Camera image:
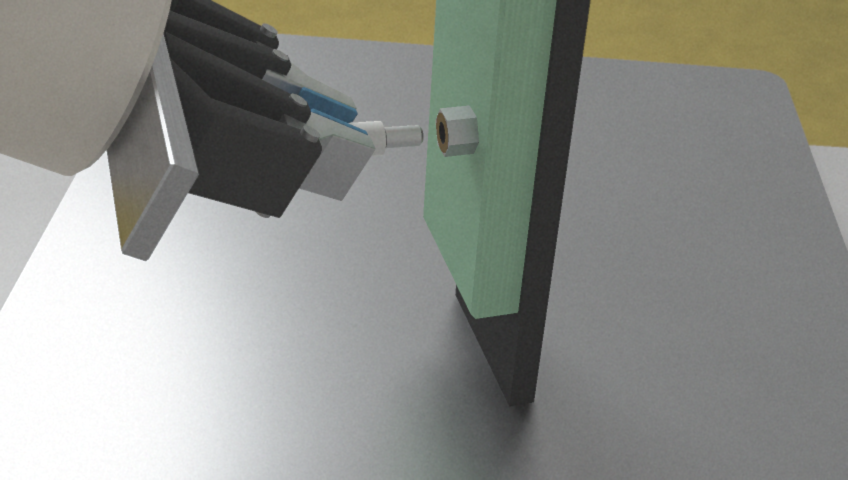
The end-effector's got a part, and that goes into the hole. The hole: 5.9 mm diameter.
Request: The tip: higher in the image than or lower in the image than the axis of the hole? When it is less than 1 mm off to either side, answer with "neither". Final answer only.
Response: neither

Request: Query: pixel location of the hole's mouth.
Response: [442, 132]

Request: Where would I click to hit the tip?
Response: [421, 135]

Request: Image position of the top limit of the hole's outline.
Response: [441, 121]

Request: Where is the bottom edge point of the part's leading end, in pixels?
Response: [421, 142]

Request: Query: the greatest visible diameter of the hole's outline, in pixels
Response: 22

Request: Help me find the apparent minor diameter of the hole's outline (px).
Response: 6

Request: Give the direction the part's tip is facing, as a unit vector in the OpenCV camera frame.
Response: [0.95, -0.09, 0.29]

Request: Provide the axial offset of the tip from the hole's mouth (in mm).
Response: 6

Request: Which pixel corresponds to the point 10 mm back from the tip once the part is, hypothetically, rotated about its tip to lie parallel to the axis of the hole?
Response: [384, 139]

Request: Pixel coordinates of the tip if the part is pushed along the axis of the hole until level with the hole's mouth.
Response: [441, 133]
